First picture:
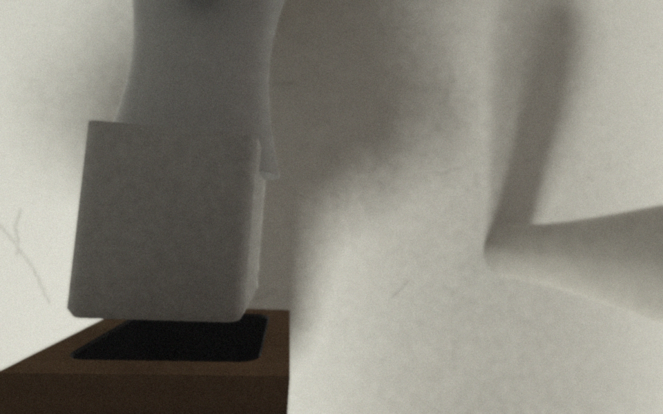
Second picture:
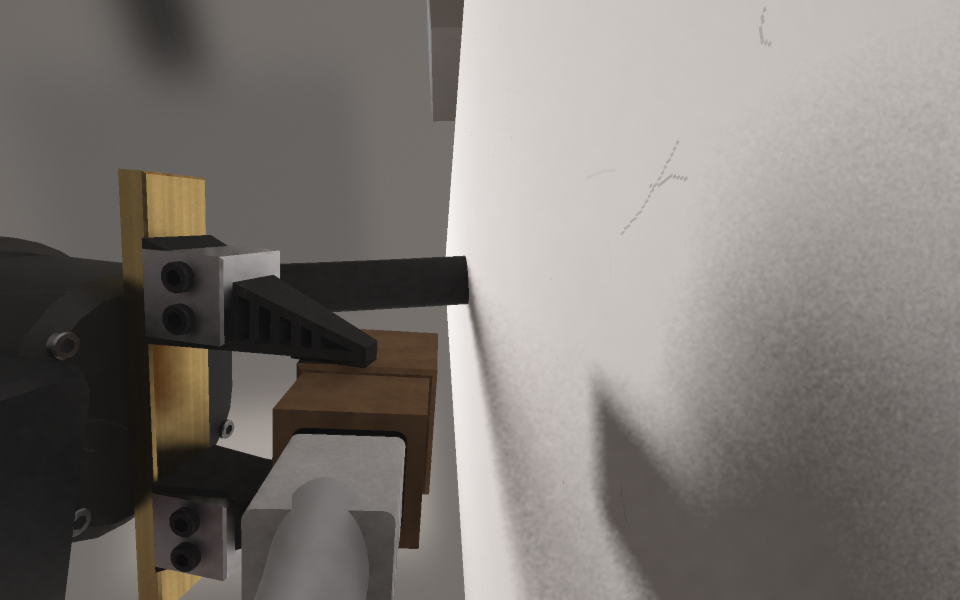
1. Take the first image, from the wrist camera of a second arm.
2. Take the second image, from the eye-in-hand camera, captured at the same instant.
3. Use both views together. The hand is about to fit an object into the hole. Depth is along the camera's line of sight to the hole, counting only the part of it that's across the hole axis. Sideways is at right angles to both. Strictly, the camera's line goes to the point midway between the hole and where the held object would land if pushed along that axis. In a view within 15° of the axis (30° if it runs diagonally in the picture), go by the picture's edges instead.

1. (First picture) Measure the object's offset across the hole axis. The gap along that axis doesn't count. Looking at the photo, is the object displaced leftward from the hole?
Yes
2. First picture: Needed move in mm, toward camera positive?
0.8 mm
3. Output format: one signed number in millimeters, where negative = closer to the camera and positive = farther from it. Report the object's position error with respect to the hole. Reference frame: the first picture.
0.8
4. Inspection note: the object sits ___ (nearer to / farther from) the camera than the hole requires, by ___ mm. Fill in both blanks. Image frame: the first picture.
Farther from, 0.8 mm
